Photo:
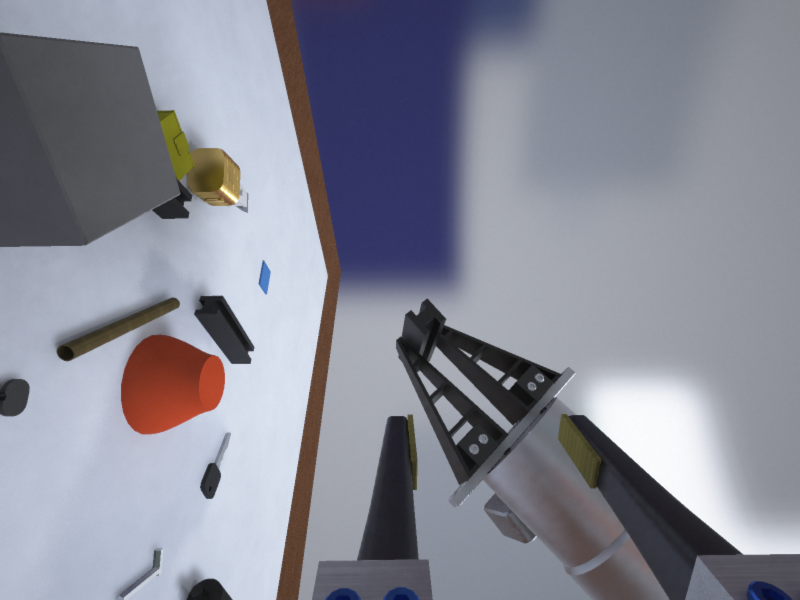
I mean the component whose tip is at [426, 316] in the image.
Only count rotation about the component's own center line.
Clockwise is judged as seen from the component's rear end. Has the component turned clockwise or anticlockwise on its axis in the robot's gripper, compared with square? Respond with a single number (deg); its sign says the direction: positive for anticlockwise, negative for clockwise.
4

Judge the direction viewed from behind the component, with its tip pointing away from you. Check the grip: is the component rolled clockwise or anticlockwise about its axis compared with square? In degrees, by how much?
4° anticlockwise
